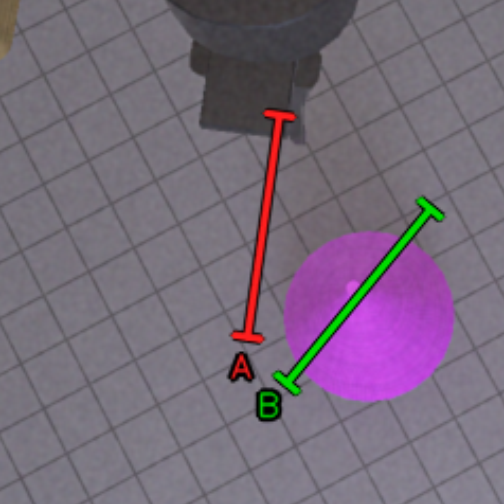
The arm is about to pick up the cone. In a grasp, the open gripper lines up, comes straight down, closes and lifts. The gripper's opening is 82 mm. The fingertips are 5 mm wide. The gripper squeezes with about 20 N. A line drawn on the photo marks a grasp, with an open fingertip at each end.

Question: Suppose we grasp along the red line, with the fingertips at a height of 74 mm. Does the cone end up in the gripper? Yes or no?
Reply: No
